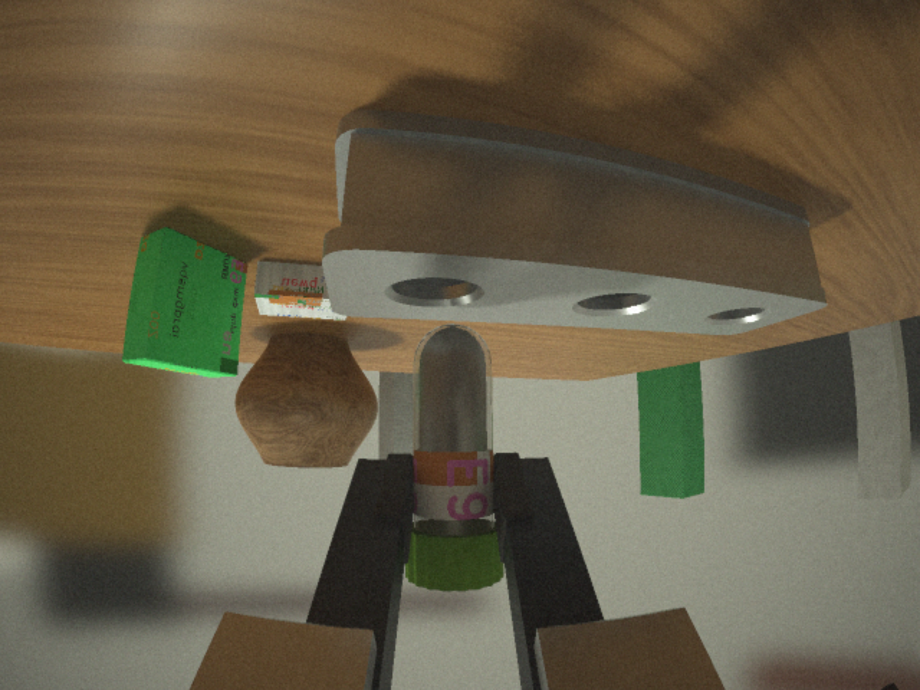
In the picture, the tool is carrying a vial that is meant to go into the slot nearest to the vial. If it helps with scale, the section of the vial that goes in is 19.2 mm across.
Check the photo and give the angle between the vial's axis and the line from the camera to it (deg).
77

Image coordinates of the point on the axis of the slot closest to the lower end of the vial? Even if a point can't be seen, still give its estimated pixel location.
[434, 318]

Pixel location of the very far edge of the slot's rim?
[435, 305]

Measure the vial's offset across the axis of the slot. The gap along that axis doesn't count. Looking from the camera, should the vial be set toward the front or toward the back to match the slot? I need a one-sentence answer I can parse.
It should be set toward the front.

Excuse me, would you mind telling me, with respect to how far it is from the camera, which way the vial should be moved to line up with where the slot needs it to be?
Nearer the camera

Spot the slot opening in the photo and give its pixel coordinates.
[434, 293]

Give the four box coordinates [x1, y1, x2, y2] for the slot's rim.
[391, 279, 477, 305]

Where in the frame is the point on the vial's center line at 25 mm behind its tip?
[453, 427]

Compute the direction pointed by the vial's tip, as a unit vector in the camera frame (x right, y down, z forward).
[-0.01, -0.98, 0.18]

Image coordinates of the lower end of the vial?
[452, 325]

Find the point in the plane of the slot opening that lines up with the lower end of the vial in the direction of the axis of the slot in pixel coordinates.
[452, 302]

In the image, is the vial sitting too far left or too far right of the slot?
Right

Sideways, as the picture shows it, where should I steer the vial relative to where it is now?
Further left

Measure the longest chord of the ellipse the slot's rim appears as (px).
86

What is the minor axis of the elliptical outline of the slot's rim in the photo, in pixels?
25

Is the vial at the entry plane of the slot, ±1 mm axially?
No

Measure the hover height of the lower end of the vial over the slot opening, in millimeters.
6.0

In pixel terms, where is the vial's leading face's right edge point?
[460, 325]
